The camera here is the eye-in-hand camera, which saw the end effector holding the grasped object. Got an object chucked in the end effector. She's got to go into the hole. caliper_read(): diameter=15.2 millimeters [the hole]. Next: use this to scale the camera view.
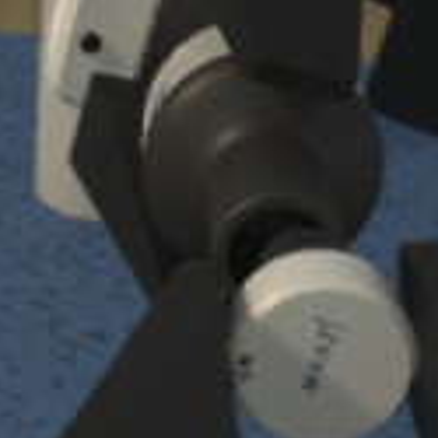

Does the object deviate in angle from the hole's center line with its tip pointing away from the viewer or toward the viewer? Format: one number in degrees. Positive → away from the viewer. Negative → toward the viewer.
3
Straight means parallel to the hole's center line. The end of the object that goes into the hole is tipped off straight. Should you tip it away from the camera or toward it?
toward
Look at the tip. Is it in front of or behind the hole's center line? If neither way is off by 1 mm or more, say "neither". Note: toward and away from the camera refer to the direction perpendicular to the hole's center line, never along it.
in front
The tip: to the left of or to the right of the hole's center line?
right
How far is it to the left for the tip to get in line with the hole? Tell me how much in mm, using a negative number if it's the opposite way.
3
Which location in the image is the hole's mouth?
(279, 257)
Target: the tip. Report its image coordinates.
(305, 274)
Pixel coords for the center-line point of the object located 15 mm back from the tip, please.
(315, 326)
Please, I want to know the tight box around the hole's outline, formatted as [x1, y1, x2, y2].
[225, 207, 333, 305]
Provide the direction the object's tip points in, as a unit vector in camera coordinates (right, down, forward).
[0.01, -0.36, 0.93]
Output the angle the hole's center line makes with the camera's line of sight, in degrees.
25°
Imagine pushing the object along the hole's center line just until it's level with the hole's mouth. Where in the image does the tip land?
(291, 211)
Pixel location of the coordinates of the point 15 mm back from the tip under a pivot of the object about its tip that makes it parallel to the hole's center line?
(318, 331)
